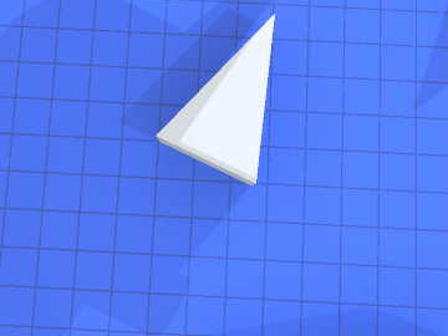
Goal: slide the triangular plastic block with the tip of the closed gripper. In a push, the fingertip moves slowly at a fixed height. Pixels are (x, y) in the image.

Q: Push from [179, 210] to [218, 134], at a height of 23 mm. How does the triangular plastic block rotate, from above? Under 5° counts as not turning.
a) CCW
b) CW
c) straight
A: c
